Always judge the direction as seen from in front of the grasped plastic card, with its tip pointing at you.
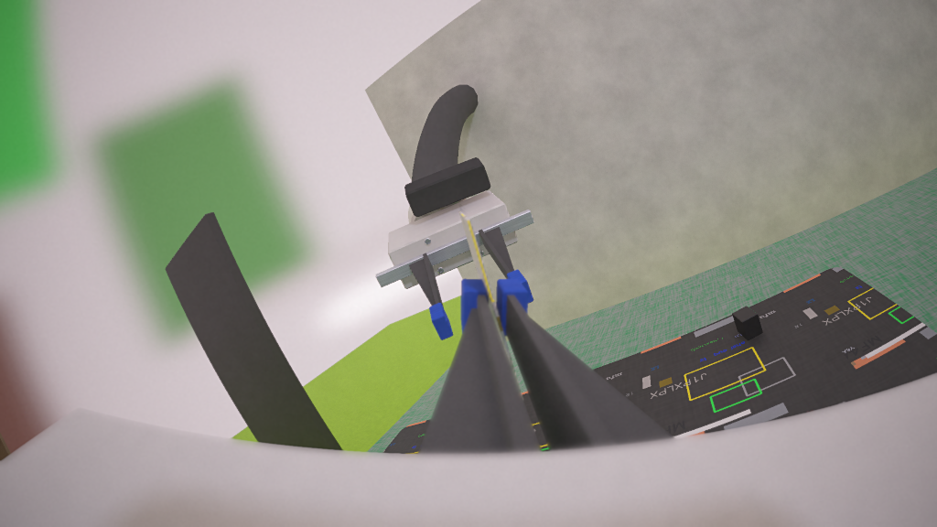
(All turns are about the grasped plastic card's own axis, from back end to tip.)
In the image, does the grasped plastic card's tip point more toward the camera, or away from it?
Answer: Away
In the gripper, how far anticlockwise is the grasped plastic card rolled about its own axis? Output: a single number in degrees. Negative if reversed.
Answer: -18
